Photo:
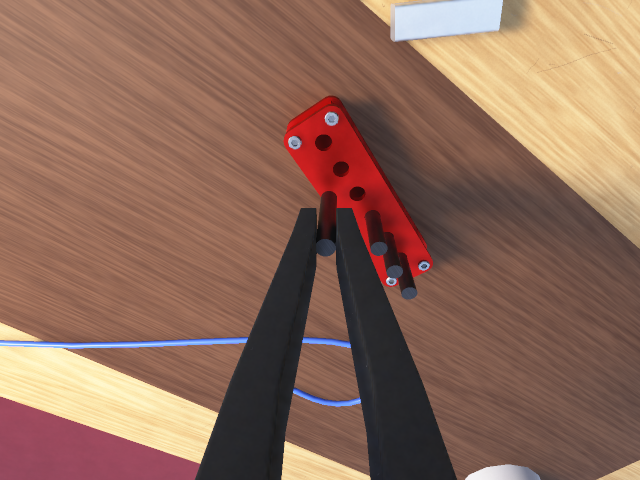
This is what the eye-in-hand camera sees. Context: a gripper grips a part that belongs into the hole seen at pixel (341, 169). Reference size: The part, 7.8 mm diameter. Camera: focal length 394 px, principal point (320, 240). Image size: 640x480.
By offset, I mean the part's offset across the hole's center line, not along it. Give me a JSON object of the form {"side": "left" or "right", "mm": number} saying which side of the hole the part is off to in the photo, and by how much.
{"side": "left", "mm": 6.5}

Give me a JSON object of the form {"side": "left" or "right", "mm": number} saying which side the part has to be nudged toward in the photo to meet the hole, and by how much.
{"side": "right", "mm": 6.5}

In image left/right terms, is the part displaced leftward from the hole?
Yes

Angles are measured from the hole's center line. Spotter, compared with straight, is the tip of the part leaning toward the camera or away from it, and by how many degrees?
Away from the camera, 2.8°

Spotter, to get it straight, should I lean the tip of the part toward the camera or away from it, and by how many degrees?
Toward the camera, 2.8°

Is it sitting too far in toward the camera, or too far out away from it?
Too far out away from it

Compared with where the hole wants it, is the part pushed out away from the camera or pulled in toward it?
Pushed out

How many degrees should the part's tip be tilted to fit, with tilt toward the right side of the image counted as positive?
-1.9°
